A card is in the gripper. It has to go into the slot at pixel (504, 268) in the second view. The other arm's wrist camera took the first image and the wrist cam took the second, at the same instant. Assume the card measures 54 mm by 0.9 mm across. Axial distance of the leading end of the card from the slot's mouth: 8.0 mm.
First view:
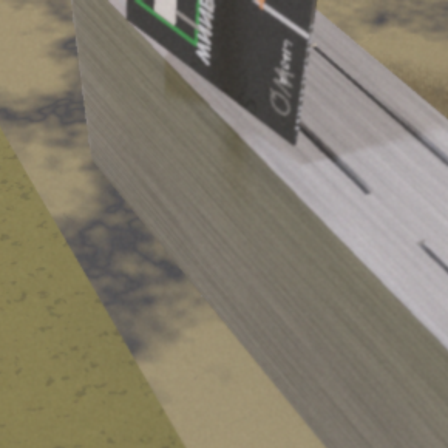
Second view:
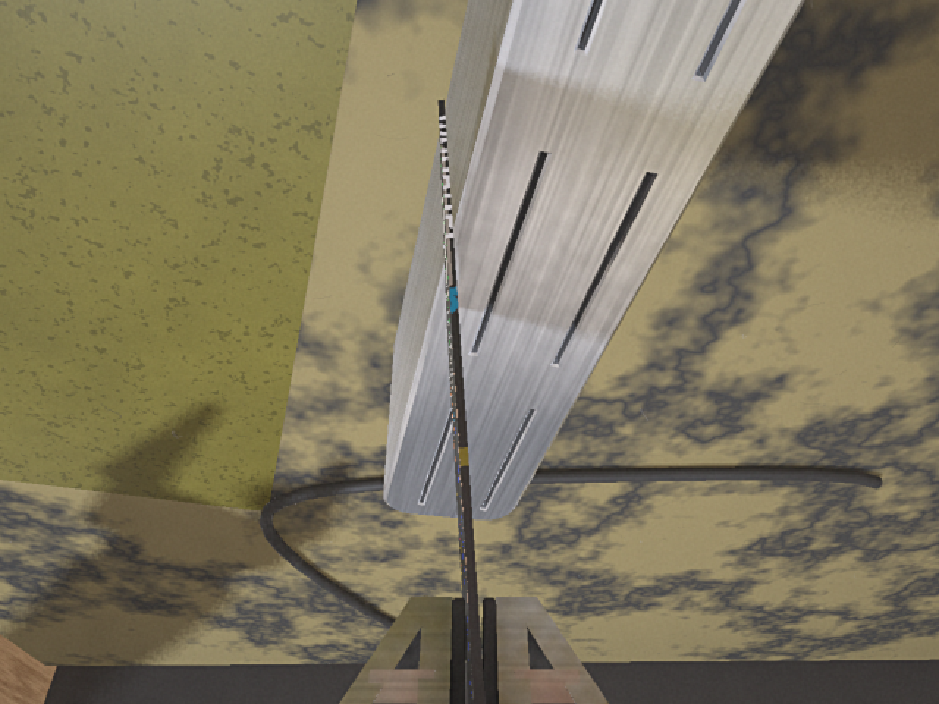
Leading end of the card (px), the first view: [207, 80]
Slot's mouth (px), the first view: [299, 125]
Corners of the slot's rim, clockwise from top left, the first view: [238, 69], [243, 68], [368, 188], [363, 190]
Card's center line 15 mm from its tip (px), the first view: [212, 15]
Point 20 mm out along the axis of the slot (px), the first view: [300, 38]
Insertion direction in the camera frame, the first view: [-0.02, 0.70, 0.72]
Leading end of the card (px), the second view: [445, 231]
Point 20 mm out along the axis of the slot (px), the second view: [509, 343]
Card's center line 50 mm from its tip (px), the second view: [461, 498]
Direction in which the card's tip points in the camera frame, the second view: [-0.07, -0.83, 0.55]
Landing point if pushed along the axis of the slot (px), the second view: [446, 203]
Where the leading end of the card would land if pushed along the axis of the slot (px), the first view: [208, 113]

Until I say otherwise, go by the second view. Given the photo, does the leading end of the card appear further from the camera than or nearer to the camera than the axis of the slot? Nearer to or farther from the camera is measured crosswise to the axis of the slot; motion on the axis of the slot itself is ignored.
Nearer

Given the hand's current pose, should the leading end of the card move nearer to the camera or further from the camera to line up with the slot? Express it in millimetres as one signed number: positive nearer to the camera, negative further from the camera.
-17

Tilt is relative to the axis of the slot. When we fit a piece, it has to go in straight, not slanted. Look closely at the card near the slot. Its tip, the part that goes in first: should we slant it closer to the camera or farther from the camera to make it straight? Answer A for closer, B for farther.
B

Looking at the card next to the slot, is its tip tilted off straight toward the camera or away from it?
Its tip is tilted off toward the camera.

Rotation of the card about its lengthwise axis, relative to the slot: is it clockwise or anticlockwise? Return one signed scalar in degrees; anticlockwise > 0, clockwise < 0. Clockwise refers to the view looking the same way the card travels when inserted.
13

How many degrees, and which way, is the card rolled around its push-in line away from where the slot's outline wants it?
13° counterclockwise.

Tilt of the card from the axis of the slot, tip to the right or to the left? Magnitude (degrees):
Left, 3°

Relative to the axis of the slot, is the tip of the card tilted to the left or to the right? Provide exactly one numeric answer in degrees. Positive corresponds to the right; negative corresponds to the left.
-3
